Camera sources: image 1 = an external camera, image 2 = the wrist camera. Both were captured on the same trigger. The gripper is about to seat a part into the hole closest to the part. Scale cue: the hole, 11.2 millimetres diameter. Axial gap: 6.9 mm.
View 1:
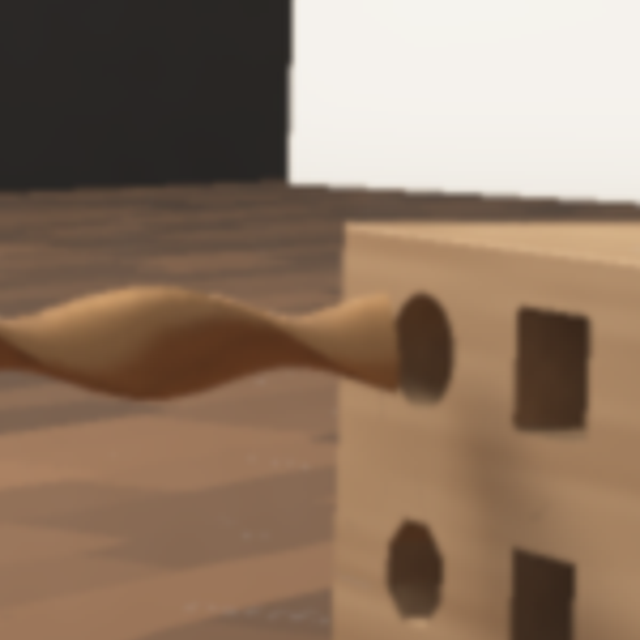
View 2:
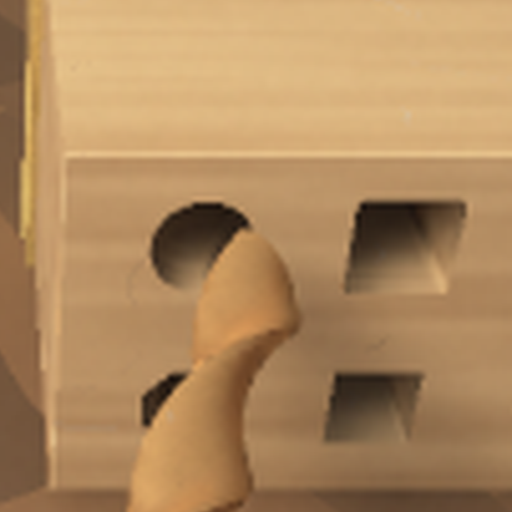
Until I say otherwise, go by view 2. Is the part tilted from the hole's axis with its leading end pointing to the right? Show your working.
Leading end at [264, 271]
30 mm back along its center line: [202, 449]
If it were straight, that would be at [311, 455]
The difference has a component of 104.5 px to the left
At about 11.48 px/mm, that's 104.5 / 11.48 = 9.1 mm
Its back end leans asin(9.1 / 30) = 18° that way, so its leading end points to the right
Final answer: Yes
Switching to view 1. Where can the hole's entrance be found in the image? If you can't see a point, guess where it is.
[422, 351]
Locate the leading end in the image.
[390, 342]
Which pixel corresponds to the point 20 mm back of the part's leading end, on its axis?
[176, 344]
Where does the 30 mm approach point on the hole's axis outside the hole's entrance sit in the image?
[141, 358]
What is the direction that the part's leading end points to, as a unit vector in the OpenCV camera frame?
[0.99, -0.01, 0.17]
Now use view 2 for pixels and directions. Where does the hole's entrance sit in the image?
[202, 248]
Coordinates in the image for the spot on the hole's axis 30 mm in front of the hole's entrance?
[239, 420]
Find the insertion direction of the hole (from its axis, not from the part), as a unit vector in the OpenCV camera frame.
[0.00, -0.65, 0.76]
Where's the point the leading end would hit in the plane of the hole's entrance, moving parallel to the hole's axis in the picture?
[254, 236]
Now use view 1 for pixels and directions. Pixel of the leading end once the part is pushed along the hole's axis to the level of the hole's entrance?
[453, 340]
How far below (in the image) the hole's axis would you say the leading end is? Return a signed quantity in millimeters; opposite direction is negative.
-0.9
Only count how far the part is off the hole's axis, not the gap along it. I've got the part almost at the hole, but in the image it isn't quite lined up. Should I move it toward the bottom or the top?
bottom
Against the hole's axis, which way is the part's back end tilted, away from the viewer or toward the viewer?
Away
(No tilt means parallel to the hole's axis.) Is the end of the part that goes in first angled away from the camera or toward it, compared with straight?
toward
